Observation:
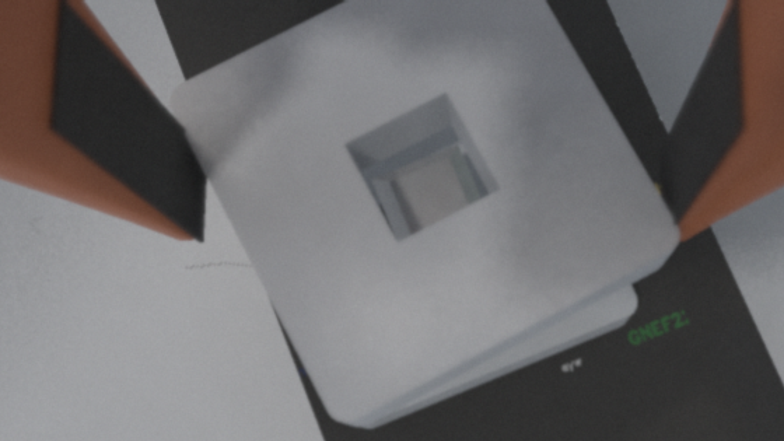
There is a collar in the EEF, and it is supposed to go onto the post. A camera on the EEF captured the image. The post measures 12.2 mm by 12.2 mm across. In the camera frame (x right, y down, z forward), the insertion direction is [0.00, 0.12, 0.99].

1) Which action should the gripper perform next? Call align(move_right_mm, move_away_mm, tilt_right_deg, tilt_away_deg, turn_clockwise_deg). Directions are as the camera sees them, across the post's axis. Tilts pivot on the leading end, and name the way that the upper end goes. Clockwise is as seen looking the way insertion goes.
align(0.0, 0.1, 0, 0, 6)
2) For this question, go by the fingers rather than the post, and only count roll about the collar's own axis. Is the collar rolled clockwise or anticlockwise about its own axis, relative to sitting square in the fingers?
anticlockwise
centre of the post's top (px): x=430, y=198
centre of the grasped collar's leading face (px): x=429, y=193
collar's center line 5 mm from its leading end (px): x=425, y=178
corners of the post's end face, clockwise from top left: x=388, y=181, x=448, y=157, x=473, y=215, x=412, y=239
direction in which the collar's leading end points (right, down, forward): [0.00, 0.12, 0.99]
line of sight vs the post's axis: 21 degrees
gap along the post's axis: 2.2 mm
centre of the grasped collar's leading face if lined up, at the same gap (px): x=429, y=192
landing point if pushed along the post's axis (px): x=431, y=199
